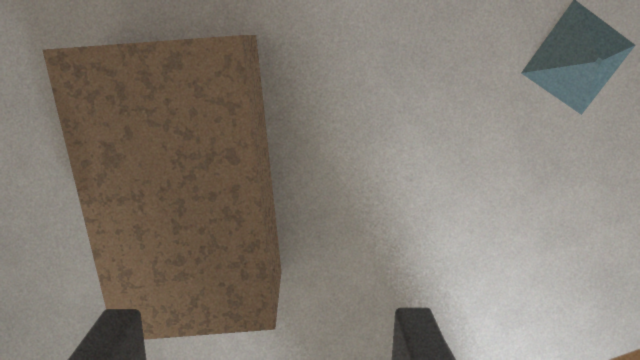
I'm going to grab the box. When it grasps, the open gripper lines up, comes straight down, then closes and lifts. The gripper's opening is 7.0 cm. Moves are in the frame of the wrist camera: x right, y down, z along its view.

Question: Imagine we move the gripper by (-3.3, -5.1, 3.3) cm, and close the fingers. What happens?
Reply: It's held firmly, and lifts cleanly.
